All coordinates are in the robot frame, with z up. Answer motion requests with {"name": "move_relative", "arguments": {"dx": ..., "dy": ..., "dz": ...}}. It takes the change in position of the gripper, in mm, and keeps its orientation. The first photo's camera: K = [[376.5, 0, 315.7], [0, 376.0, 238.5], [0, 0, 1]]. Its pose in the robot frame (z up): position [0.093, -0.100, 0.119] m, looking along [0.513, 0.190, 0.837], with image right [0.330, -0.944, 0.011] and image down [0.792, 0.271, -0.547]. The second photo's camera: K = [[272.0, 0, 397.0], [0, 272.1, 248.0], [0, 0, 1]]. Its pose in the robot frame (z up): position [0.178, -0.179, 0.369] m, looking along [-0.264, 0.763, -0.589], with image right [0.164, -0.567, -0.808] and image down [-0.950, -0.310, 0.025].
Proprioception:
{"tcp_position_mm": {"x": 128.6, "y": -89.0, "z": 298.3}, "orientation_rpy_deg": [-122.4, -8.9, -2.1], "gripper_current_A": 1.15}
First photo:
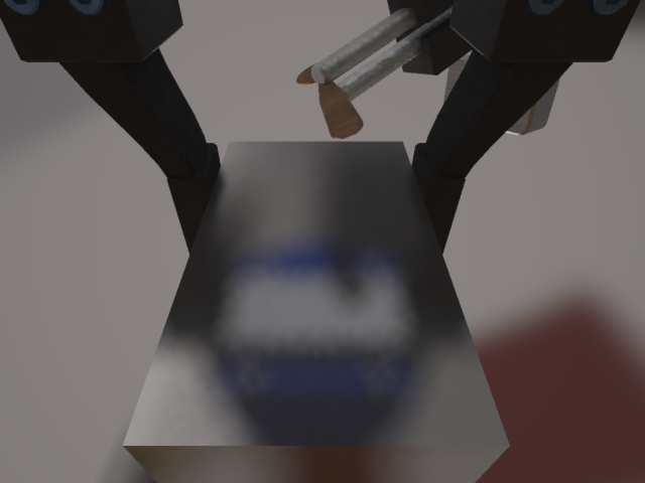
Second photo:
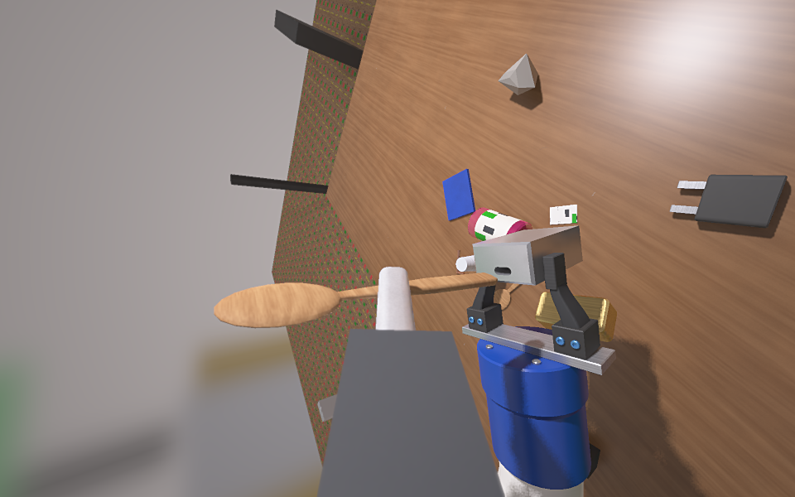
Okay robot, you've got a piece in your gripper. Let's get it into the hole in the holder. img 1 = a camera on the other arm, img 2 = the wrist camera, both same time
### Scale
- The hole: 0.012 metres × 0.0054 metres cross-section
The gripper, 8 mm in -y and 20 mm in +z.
{"name": "move_relative", "arguments": {"dx": 0.0, "dy": -8.0, "dz": 20.0}}
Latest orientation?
[-122.4, -8.9, -2.1]
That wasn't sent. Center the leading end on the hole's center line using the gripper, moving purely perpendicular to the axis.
{"name": "move_relative", "arguments": {"dx": -4.3, "dy": 7.6, "dz": -0.3}}
